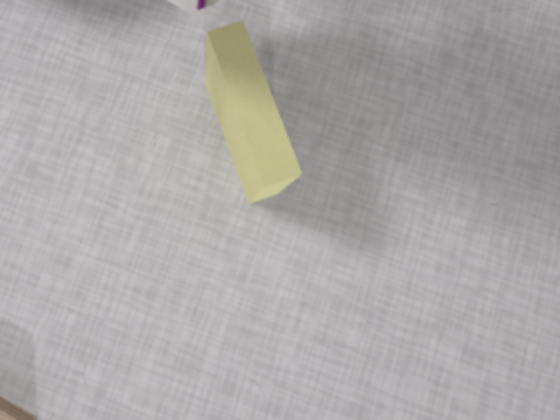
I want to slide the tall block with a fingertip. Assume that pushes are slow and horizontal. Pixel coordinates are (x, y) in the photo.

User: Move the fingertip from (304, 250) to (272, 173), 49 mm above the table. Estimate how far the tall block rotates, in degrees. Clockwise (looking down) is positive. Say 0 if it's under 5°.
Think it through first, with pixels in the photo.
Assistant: In the photo, it goes mostly up.
The center of mass is at (246, 122). Projected to the push's height, it's at (248, 116).
The push's line passes through the center of mass.
Pushing up, through the center of mass, slides it with almost no turn.
Answer: 0
